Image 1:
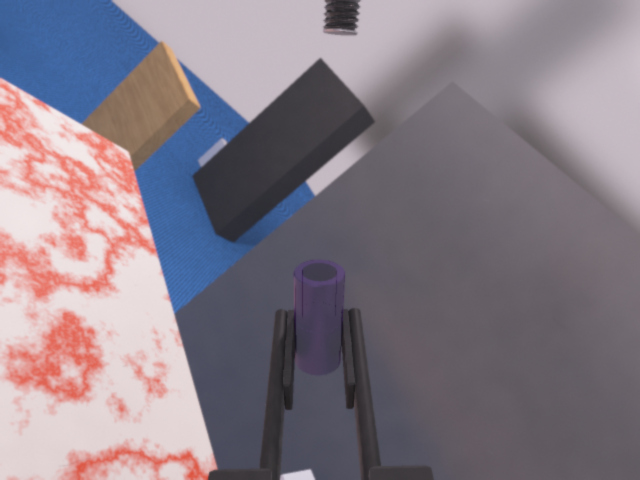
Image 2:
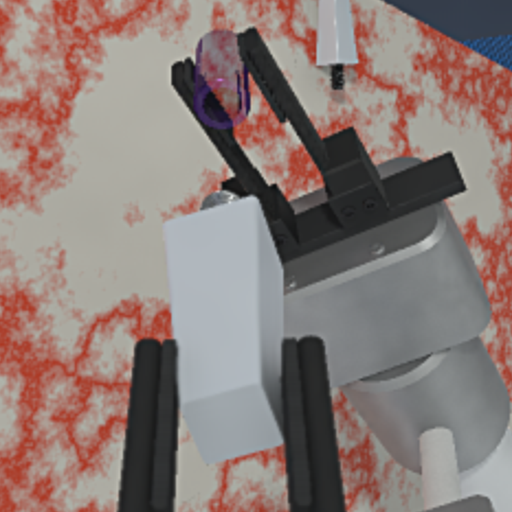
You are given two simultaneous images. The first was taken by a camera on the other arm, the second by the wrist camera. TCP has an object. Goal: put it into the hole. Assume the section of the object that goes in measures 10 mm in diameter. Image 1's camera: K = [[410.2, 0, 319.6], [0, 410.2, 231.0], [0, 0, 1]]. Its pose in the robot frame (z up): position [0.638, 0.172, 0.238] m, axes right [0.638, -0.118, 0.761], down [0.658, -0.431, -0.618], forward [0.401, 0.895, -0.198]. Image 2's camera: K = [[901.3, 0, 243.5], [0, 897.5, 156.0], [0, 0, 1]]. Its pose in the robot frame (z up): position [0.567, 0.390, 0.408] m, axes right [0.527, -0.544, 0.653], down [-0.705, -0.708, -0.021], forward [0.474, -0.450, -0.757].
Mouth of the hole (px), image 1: (319, 271)
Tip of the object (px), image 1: (340, 33)
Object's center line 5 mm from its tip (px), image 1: (341, 13)
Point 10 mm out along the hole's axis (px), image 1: (319, 244)
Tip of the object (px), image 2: (222, 209)
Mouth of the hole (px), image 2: (222, 105)
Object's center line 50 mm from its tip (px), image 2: (228, 350)
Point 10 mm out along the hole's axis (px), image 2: (222, 121)
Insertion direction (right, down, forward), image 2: [-0.03, -0.52, 0.85]
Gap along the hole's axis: 69.9 mm
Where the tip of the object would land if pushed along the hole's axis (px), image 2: (220, 70)
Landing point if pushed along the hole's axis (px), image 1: (332, 256)
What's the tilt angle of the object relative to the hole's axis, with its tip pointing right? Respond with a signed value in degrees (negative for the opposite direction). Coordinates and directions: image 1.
-3
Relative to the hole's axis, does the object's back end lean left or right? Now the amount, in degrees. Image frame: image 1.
Right, 3 degrees
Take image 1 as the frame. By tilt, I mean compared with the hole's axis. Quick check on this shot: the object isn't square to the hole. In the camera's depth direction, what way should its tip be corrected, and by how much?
Away from the camera, 5°
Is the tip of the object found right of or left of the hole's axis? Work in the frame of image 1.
Right
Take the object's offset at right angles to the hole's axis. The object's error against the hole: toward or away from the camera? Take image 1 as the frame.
Away
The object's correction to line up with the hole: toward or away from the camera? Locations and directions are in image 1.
Toward
